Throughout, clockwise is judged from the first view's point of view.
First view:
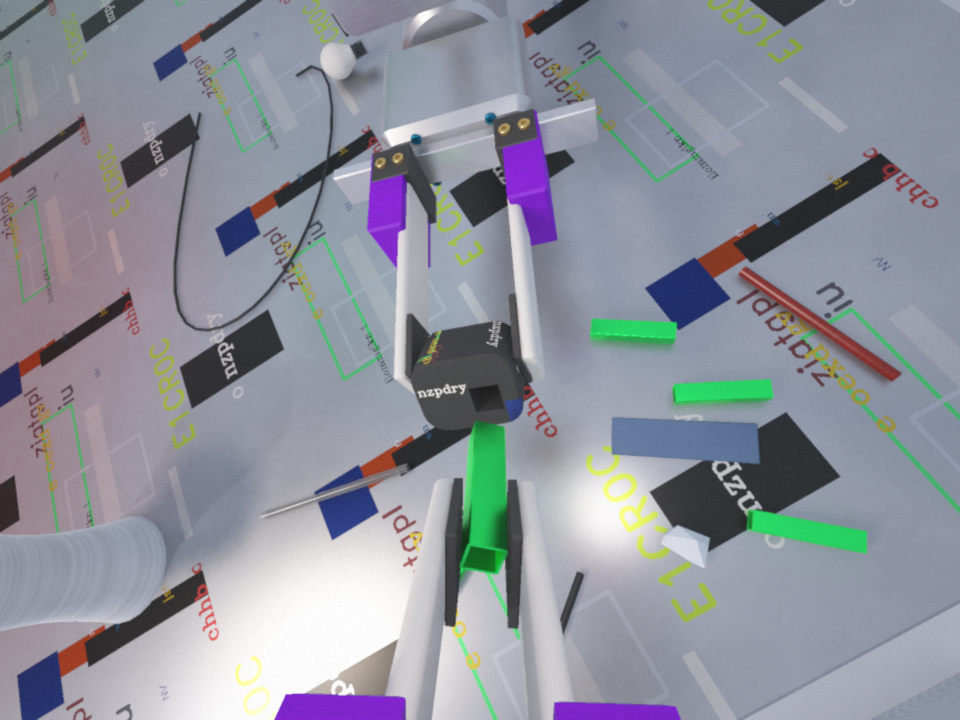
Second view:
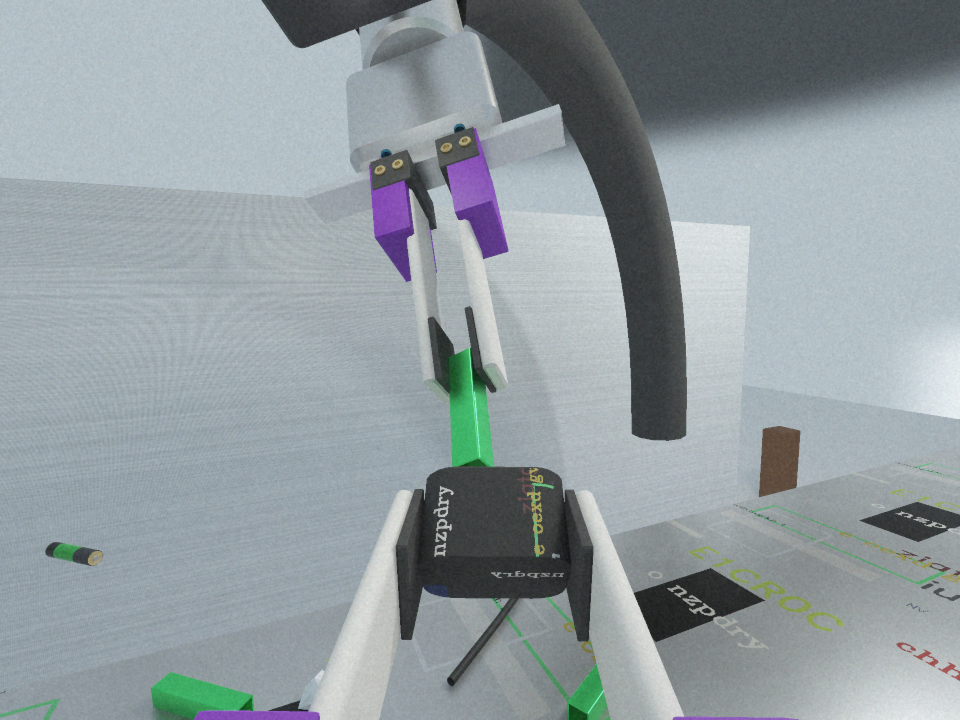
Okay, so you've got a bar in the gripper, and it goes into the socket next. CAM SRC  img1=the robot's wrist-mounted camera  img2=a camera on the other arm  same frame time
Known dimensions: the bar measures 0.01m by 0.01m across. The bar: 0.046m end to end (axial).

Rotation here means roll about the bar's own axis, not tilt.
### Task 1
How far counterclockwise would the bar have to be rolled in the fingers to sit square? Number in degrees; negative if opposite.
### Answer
13
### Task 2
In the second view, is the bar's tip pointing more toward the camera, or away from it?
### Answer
toward
